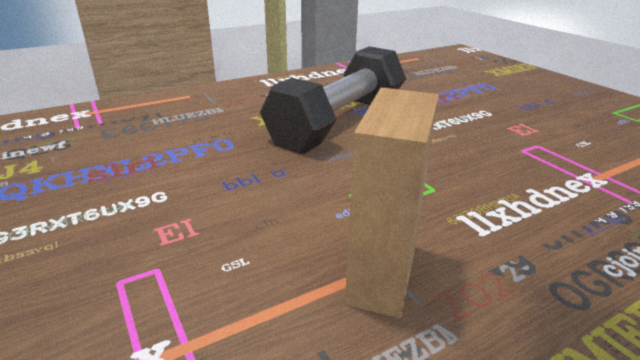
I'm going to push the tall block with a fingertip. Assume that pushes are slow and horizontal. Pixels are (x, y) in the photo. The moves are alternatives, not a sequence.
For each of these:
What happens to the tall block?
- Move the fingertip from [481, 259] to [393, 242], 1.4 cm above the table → It slides, and turns counterclockwise by about 30° (seen from above).
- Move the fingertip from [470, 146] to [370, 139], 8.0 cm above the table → It starts to tip over.
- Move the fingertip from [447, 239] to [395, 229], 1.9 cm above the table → It slides, and turns counterclockwise by about 25° (seen from above).
